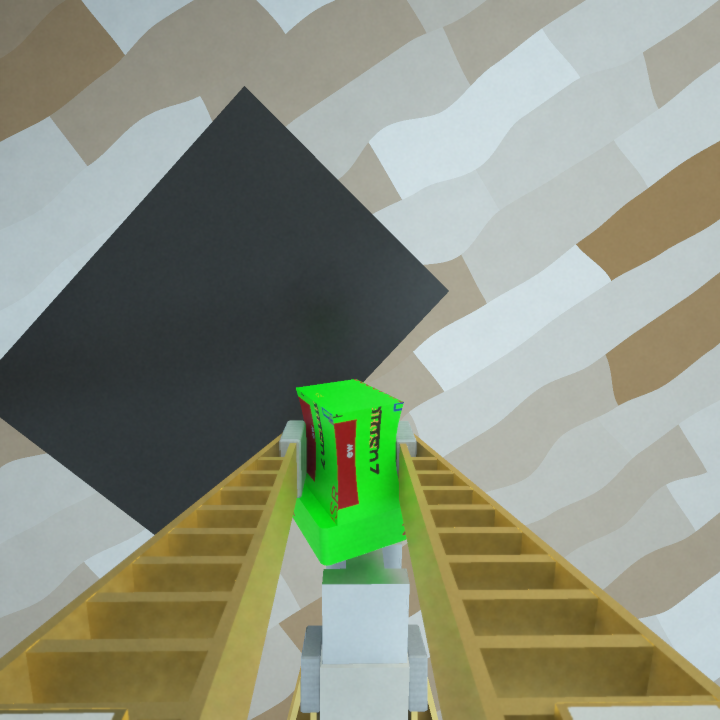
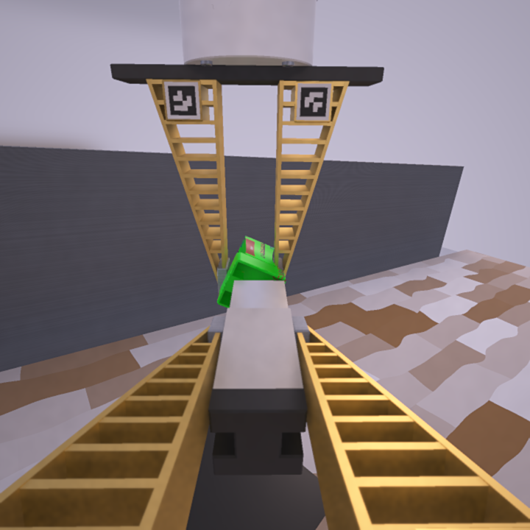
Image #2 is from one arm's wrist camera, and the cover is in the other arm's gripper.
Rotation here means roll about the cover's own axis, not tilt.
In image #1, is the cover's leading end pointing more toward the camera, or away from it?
Away

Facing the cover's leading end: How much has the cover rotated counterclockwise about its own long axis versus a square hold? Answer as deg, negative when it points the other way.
-25
